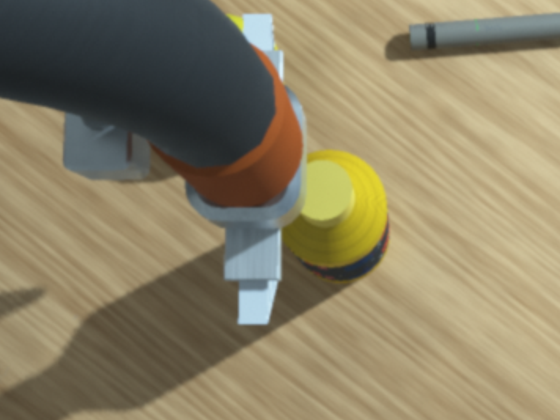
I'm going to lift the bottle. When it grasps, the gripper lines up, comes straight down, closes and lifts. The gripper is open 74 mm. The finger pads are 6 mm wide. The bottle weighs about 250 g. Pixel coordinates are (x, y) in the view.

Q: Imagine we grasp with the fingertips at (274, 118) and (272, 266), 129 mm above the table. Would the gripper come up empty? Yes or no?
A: Yes
